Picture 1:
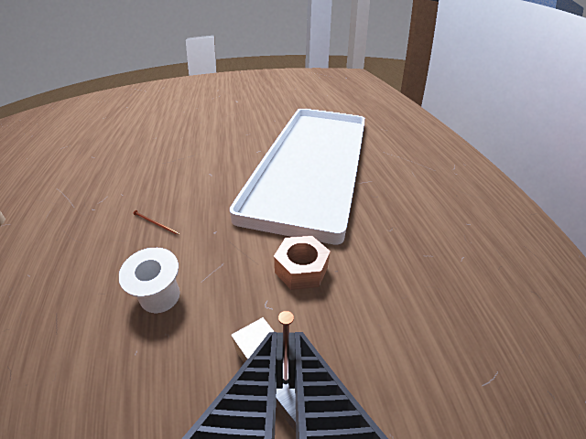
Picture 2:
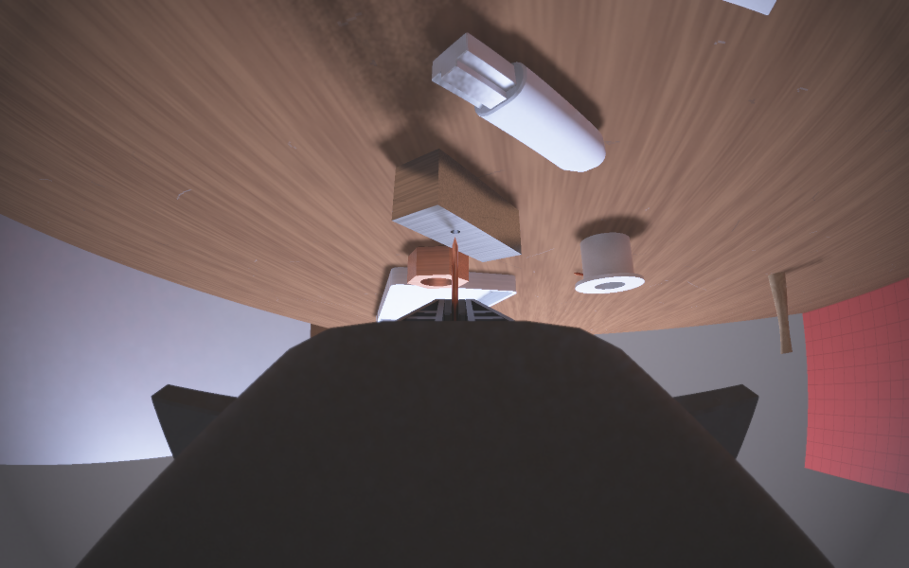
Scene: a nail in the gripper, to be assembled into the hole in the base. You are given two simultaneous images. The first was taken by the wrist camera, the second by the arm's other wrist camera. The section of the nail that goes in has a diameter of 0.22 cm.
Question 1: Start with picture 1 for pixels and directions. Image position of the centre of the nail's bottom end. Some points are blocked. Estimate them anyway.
(285, 380)
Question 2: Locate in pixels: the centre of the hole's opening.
(285, 381)
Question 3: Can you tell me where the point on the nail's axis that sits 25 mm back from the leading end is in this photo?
(285, 358)
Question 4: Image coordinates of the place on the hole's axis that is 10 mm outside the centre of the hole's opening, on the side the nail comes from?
(285, 373)
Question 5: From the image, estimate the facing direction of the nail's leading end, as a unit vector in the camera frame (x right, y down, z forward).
[-0.02, 0.76, 0.65]
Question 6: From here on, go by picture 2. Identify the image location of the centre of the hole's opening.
(455, 231)
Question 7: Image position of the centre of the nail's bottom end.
(455, 237)
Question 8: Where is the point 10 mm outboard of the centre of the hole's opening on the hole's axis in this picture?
(455, 258)
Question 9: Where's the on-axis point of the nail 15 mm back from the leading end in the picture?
(455, 279)
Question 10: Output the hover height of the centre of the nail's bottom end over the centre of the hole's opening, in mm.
2.3 mm
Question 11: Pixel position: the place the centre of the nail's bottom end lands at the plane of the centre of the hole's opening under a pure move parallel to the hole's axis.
(455, 231)
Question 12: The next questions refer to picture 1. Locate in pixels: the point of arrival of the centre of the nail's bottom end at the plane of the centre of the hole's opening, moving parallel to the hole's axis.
(285, 381)
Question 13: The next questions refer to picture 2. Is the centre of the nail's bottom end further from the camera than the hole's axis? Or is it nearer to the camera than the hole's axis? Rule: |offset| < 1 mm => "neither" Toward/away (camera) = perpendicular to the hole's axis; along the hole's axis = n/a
neither
